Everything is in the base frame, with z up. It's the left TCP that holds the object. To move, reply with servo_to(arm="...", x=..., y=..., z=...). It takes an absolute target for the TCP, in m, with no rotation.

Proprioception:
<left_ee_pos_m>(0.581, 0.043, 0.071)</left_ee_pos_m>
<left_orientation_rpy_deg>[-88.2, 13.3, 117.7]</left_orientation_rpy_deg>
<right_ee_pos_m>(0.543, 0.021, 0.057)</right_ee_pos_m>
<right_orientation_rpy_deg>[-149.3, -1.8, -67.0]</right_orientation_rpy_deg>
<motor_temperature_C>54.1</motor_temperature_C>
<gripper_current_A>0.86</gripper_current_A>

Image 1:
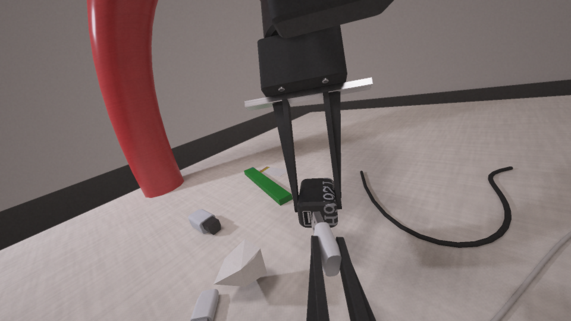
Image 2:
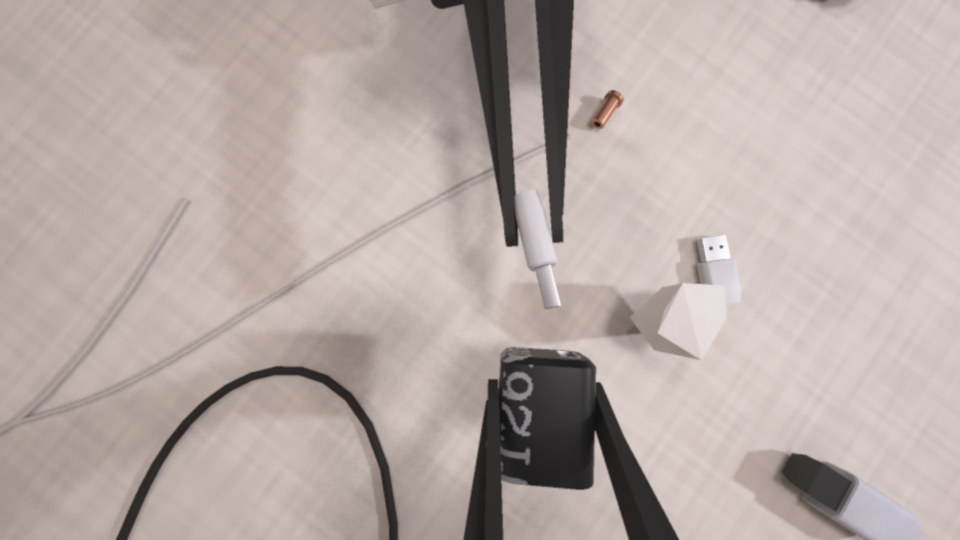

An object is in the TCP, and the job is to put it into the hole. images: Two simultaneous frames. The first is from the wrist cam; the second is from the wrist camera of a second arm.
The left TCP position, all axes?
(0.581, 0.043, 0.071)
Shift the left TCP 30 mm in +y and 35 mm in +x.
servo_to(arm="left", x=0.616, y=0.073, z=0.071)
